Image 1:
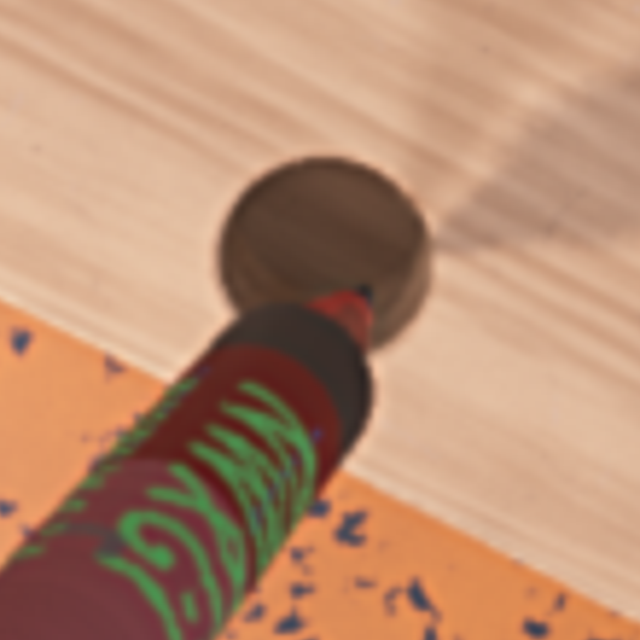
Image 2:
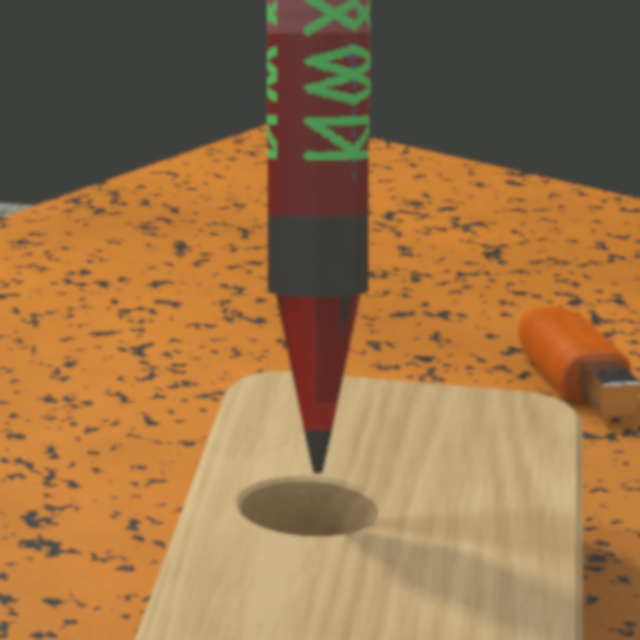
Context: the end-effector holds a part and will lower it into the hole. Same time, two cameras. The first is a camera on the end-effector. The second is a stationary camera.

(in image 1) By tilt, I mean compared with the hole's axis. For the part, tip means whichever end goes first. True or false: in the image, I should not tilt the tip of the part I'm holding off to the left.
False

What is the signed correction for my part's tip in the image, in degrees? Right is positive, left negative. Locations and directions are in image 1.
-13°

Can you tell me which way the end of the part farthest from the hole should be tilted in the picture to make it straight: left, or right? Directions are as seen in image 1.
Right

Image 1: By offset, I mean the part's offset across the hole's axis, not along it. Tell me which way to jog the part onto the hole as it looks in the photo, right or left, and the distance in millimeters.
Left, 4.0 millimeters
